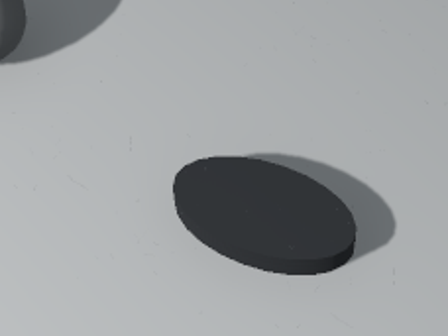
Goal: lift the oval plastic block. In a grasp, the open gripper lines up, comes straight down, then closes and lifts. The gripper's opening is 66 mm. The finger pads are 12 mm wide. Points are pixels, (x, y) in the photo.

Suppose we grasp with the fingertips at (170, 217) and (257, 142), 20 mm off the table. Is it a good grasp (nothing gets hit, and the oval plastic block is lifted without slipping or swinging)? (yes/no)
no
